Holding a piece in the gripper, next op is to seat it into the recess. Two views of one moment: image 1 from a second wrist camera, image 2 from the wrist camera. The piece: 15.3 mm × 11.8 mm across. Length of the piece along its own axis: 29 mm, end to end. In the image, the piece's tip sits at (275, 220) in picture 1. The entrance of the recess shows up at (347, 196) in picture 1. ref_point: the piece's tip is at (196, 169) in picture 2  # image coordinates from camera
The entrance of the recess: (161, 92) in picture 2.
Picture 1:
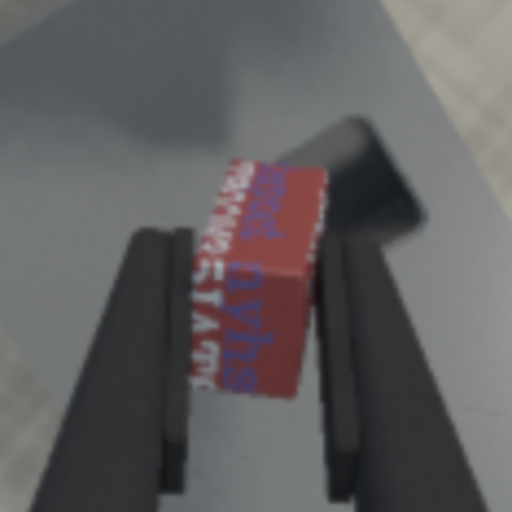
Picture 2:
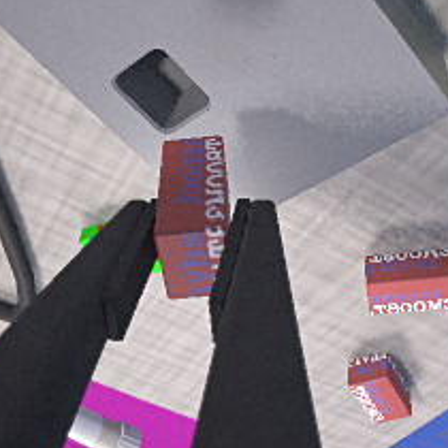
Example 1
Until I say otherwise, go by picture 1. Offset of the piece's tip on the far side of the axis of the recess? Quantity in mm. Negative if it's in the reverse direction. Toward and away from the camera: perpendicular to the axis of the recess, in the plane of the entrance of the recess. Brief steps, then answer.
Picture 1: tip at (275, 220), recess at (347, 196)
Picture 2: tip at (196, 169), recess at (161, 92)
Let g be the gap along the axis, d the offset away from picture 1's camera, and s the offset to the right in picture 1
s ≈ -9.7 mm
In picture 1 it looks 0.5 mm out along the axis: 0.31 g + 0.95 d + 0.07 s = 0.5
In picture 2 it looks 12.4 mm out along the axis: 0.59 g - 0.63 d + 0.51 s = 12.4
Solving: g = 22.8 mm, d = -6.2 mm
So: -6.2
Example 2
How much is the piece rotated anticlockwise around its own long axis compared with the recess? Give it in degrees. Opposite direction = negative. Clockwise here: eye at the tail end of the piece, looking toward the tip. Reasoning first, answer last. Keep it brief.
Across its tip, its midline runs from (231, 216) to (319, 225)
Matched to the recess, that would run from (237, 239) to (313, 201)
So it's rolled about 35° clockwise
So: -35
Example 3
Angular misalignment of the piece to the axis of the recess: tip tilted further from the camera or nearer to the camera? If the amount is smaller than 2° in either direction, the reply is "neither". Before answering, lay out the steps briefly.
Tip at (275, 220)
20 mm back along its center line: (255, 293)
If it were straight, that would be at (282, 277)
The difference has a component of 11.0 px further from the camera
At about 8.58 px/mm, that's 11.0 / 8.58 = 1.3 mm
Its tail end leans asin(1.3 / 20) = 4° that way, so its tip points nearer to the camera
So: Nearer
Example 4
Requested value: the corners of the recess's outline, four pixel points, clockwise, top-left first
(265, 168), (361, 112), (428, 223), (333, 277)
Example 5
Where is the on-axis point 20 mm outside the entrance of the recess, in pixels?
(360, 243)
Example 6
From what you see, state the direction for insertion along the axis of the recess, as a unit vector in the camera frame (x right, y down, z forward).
[0.02, -0.28, 0.96]
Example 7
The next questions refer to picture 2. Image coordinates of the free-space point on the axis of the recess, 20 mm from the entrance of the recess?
(144, 148)
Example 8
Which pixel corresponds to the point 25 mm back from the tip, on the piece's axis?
(195, 249)
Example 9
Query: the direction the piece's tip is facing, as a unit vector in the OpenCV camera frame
[-0.14, -0.60, 0.79]
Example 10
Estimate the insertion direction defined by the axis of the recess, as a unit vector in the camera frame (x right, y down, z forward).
[0.00, -0.69, 0.72]
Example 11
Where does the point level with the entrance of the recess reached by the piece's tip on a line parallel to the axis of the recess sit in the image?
(211, 103)
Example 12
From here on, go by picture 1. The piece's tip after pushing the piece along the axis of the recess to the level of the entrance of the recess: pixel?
(268, 168)
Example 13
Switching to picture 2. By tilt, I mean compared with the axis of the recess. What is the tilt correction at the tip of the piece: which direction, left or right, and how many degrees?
Right, 5°
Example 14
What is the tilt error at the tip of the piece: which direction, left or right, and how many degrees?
Left, 5°
